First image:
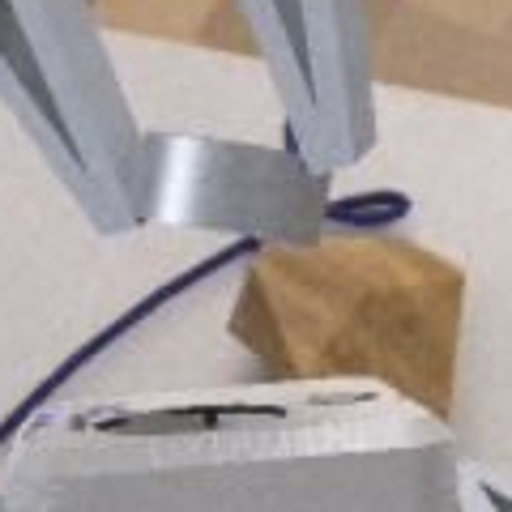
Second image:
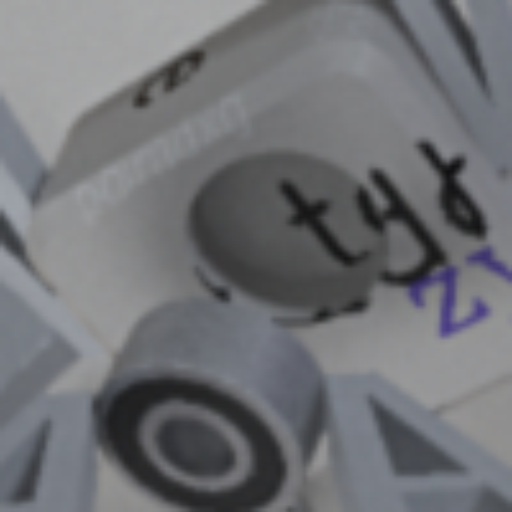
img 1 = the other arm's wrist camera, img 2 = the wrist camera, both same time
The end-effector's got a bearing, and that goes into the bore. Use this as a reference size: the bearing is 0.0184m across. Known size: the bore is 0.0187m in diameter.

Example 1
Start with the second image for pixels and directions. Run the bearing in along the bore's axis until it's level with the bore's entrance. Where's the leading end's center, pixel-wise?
(252, 270)

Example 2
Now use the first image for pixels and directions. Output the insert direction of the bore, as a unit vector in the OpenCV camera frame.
[0.08, 0.99, 0.10]

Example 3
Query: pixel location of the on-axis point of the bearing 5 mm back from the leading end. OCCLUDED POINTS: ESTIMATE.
(233, 180)

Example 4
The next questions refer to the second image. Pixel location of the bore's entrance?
(286, 240)

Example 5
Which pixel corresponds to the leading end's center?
(226, 381)

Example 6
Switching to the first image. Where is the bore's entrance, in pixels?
(191, 418)

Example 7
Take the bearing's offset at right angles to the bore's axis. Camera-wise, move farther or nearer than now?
Nearer

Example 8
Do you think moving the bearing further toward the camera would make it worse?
No

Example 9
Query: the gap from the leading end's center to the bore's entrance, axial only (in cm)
1.75 cm

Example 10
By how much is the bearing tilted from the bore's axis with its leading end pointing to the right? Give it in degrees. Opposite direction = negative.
-14

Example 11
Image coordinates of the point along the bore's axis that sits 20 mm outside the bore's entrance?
(174, 209)

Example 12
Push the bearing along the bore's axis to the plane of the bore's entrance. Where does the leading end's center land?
(238, 413)

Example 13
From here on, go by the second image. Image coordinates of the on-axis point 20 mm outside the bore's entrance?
(260, 367)

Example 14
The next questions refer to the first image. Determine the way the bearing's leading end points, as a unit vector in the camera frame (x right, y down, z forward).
[-0.17, 0.98, 0.08]

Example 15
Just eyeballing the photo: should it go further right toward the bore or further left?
It should go further left.

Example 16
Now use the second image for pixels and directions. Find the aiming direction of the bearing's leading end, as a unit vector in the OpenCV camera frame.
[0.31, -0.59, 0.74]

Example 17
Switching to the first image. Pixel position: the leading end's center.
(224, 232)

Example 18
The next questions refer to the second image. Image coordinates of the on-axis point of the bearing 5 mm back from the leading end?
(207, 422)
